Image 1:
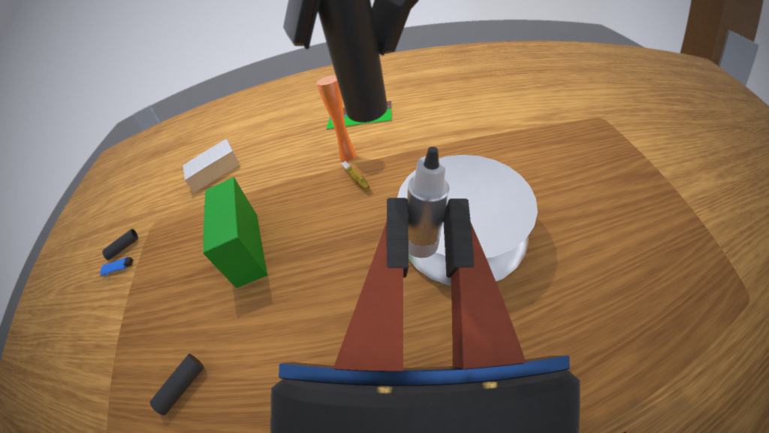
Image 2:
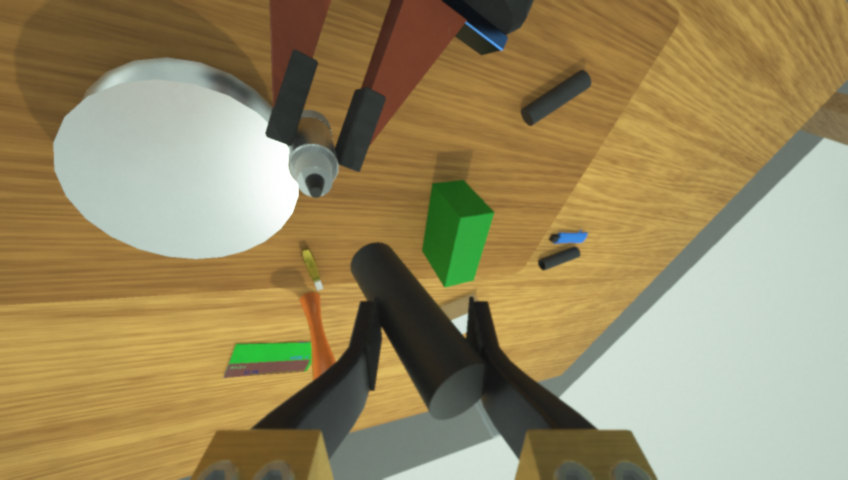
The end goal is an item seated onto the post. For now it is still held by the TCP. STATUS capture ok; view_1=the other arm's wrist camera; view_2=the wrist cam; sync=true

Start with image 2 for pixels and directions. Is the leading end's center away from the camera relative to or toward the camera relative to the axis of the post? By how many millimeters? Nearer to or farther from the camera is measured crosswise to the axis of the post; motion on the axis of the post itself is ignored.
26 mm away
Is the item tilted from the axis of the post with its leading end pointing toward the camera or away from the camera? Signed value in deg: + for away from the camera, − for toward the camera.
6
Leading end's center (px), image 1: (366, 109)
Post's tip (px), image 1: (433, 149)
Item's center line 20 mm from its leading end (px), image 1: (357, 67)
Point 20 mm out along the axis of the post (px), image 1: (438, 102)
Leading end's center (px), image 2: (372, 262)
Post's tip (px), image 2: (315, 192)
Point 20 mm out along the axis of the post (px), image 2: (318, 228)
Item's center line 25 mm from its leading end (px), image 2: (402, 305)
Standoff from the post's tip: 9 mm
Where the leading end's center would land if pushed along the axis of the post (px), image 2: (369, 247)
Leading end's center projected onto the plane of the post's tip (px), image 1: (367, 127)
